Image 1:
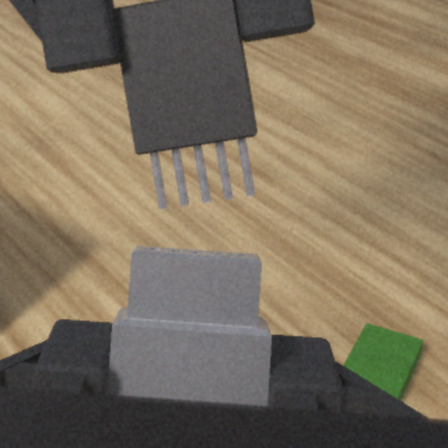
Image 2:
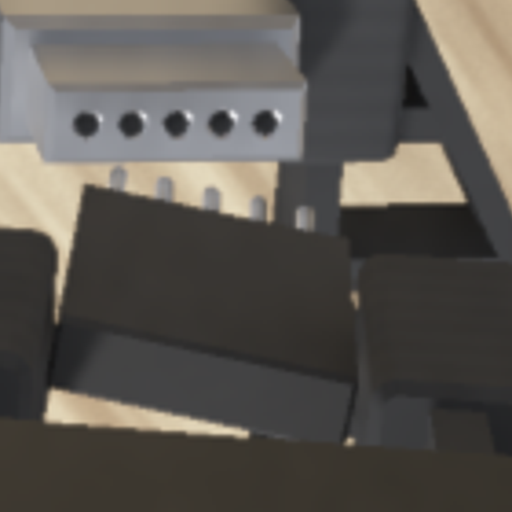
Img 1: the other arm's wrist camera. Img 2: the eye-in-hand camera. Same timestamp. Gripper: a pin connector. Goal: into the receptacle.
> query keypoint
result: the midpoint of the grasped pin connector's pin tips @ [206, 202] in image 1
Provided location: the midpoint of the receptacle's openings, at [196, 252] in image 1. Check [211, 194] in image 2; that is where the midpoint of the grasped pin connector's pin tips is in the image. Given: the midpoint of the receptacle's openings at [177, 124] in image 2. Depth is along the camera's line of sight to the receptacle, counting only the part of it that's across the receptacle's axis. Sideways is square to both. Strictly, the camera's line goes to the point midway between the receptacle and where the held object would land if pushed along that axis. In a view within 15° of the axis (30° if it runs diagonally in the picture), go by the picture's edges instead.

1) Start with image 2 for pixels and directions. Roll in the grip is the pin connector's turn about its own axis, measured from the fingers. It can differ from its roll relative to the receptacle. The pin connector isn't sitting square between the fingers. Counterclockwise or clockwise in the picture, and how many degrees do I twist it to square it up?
Counterclockwise, 8°
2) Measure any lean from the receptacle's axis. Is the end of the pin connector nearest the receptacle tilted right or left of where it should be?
right
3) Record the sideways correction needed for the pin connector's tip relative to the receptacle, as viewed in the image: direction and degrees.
Left, 11°
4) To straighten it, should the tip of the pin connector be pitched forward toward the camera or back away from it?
The tip should be pitched forward toward the camera.
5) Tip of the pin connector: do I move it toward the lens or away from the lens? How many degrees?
Toward the lens, 7°
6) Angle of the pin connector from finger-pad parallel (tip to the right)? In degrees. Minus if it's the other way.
0
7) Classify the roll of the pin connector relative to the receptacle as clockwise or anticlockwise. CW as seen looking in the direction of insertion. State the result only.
clockwise
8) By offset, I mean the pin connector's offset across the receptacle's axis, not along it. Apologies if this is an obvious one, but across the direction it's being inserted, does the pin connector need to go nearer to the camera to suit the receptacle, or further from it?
nearer
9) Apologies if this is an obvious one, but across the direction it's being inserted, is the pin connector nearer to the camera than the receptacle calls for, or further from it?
further
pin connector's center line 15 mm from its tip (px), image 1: [184, 71]
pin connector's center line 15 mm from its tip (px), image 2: [205, 309]
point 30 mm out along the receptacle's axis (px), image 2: [310, 349]
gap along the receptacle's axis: 0.60 cm
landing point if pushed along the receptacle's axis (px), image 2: [189, 156]
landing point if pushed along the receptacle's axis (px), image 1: [203, 255]
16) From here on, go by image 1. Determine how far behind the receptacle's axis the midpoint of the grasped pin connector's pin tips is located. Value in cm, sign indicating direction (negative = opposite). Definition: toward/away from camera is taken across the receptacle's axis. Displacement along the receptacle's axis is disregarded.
-0.18
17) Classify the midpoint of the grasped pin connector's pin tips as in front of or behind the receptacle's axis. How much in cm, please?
in front, 0.18 cm
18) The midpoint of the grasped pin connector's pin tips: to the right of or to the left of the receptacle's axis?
right
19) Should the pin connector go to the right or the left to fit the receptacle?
It should go to the left.
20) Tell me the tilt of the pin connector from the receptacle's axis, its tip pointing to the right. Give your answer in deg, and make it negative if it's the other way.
+13
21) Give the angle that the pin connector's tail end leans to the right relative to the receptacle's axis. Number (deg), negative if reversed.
-13
